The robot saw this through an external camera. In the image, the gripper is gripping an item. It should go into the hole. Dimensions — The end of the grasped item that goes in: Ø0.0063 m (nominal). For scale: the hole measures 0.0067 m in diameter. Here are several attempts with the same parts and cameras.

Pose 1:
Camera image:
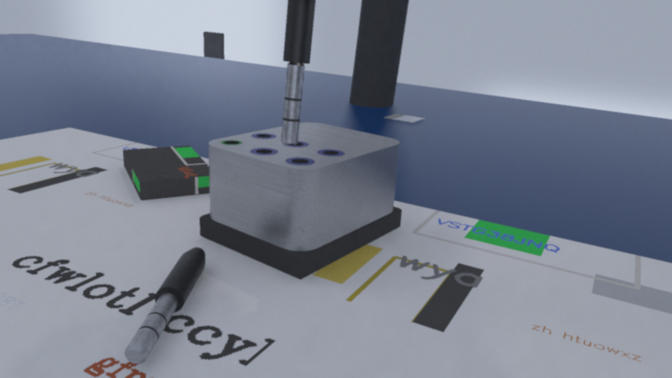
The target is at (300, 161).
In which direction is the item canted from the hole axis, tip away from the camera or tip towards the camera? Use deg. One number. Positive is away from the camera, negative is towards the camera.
-3
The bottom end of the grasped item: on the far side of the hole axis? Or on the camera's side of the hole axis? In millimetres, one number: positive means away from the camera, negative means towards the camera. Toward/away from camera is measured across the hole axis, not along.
0.6
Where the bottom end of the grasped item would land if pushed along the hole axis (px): (288, 160)

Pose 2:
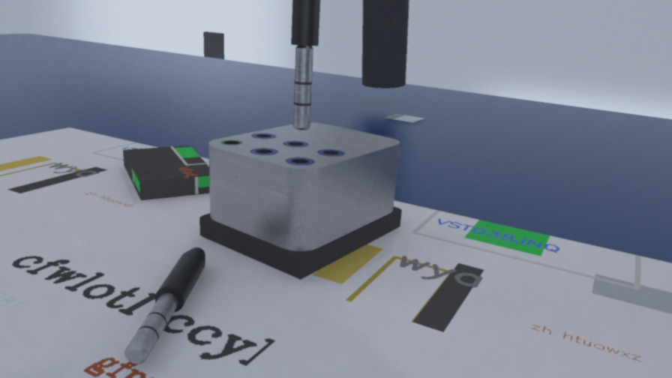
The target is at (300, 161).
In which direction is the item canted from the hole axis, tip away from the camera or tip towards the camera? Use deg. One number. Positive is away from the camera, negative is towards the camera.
0
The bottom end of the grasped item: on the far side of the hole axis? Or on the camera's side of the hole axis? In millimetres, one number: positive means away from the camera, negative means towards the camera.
0.0
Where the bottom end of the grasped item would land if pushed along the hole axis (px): (300, 161)

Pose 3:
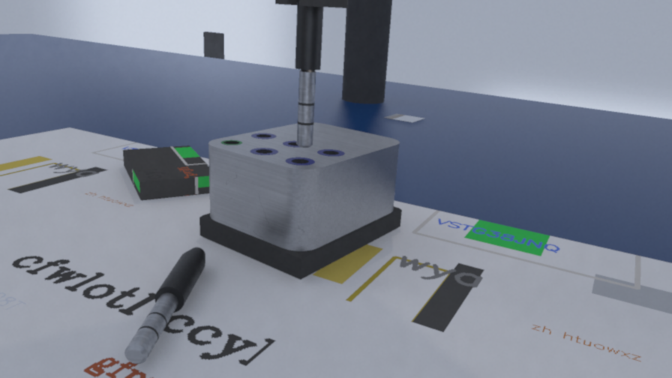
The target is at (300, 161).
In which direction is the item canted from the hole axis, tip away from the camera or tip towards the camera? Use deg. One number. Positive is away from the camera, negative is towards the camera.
0
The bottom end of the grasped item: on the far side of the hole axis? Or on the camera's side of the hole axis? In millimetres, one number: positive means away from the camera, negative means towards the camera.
10.9
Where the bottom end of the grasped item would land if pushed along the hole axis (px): (304, 153)

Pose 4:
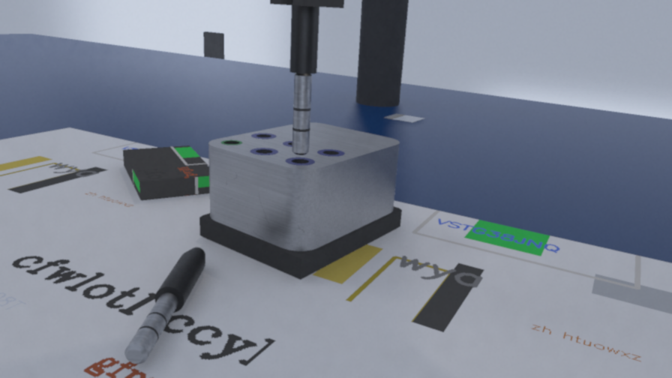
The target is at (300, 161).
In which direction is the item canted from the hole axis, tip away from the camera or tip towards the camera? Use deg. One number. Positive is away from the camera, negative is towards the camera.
0
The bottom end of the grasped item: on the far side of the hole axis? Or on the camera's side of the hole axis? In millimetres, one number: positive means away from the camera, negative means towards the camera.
0.0
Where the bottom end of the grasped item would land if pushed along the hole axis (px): (300, 161)

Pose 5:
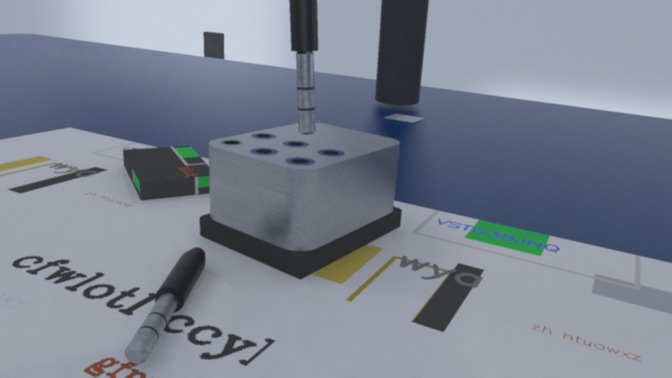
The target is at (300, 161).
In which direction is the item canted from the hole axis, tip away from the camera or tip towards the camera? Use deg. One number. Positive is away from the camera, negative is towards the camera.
1
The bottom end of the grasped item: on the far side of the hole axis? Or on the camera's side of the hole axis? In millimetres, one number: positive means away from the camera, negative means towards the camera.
1.2
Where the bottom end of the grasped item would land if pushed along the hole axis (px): (306, 160)

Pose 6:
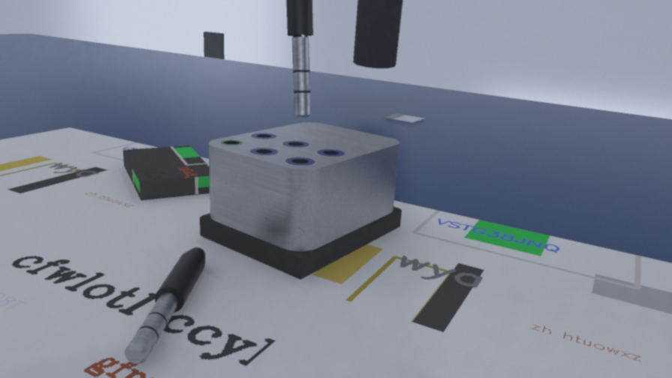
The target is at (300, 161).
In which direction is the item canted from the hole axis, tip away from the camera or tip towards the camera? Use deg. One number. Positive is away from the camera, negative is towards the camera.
-8
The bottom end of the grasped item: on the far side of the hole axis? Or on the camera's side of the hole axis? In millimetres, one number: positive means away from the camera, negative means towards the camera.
7.1
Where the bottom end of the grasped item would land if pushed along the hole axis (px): (301, 156)

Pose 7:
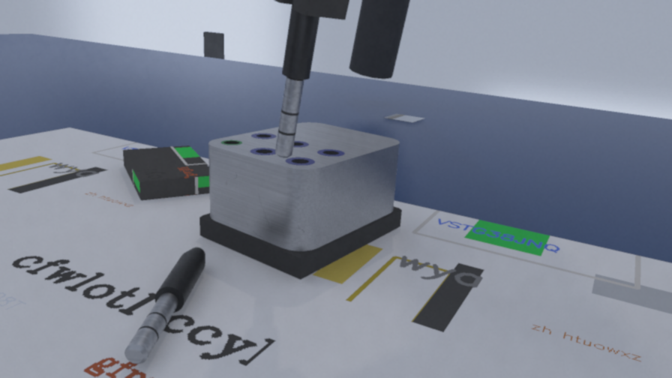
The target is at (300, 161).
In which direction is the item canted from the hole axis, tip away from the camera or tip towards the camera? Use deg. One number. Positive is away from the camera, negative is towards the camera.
7
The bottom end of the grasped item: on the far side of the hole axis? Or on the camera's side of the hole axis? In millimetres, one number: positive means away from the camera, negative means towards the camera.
-3.6
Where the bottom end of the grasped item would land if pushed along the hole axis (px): (283, 163)

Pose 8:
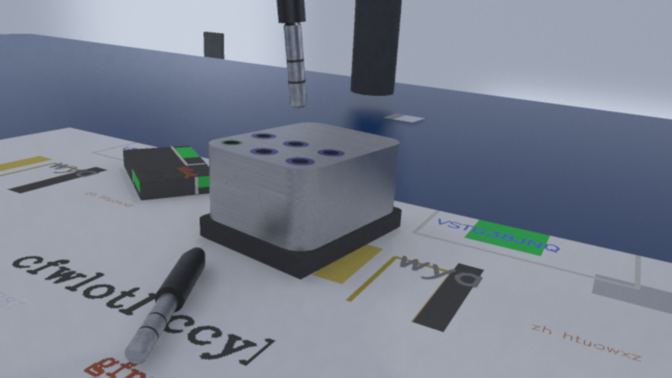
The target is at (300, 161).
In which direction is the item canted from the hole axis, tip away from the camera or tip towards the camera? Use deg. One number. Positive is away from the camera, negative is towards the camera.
2
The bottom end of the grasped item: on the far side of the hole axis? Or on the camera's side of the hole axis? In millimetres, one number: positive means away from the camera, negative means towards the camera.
2.7
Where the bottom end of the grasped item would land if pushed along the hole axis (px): (297, 159)
